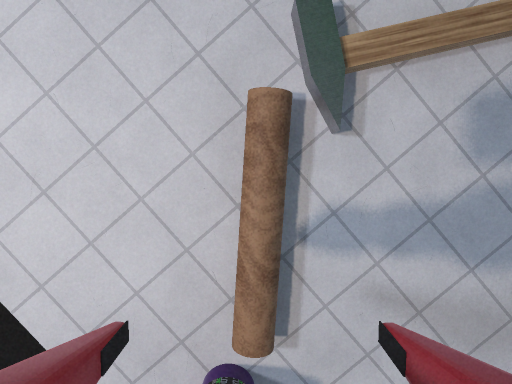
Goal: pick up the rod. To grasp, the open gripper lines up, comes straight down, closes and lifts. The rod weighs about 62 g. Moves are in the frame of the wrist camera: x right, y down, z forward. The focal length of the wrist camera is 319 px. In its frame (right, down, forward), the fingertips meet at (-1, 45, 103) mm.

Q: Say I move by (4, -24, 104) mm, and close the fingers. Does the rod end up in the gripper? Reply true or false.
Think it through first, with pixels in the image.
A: Open fingertips: (199, 223) and (323, 223)
Their height above the table: 13 mm
Way in: clear.
The fingers overlap it by 15 mm from their tips.
Width at the pads: 28 mm
Once gripped, the pads press on it head-on.
Weight: about 62 g
Center of mass: (261, 222), 1 mm horizontally from the middle of where it's gripped
The pads can hold that.
Answer: true

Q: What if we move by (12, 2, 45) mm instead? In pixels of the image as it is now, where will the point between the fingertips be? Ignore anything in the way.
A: (280, 292)

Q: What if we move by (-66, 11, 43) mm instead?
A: (111, 313)

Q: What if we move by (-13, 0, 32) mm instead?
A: (223, 298)
